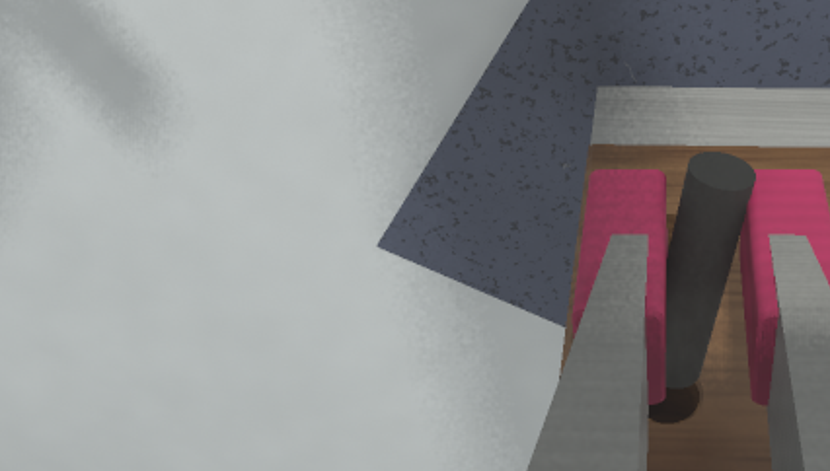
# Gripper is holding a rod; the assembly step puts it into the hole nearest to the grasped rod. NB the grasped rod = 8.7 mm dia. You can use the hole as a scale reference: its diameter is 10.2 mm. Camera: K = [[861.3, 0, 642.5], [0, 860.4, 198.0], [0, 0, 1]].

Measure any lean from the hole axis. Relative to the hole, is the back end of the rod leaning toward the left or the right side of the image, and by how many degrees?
Toward the right side, 9 degrees
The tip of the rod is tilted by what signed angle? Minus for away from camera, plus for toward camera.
+6°
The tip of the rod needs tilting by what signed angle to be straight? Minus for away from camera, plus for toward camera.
-6°
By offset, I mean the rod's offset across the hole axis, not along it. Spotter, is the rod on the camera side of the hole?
Yes
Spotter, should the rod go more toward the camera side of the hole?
No
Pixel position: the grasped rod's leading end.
(672, 366)
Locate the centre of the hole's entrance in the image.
(667, 393)
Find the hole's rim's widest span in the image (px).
65
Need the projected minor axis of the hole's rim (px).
53
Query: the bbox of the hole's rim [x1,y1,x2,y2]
[634, 367, 699, 420]
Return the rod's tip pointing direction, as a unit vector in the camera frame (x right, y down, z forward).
[-0.16, 0.81, 0.57]
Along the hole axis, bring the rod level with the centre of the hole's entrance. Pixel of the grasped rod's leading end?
(671, 398)
